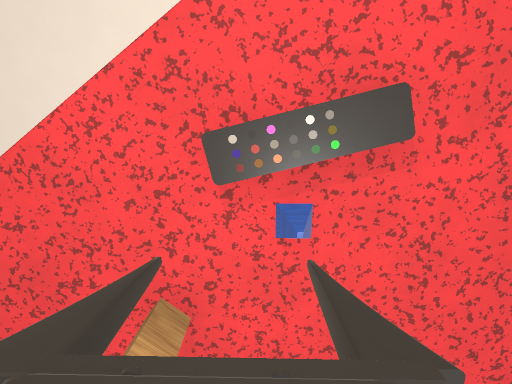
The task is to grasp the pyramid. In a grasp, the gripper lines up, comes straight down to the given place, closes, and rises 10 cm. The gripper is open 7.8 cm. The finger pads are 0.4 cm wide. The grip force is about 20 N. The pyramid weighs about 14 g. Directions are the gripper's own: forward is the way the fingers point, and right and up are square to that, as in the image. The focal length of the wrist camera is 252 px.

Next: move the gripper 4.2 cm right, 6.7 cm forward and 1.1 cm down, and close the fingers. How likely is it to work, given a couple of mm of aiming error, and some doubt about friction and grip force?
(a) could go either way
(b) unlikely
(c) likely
a

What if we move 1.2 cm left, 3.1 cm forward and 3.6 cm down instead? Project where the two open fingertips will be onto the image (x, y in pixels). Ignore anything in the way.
[163, 287] and [277, 289]

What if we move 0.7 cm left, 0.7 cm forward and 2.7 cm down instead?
[156, 297] and [289, 299]
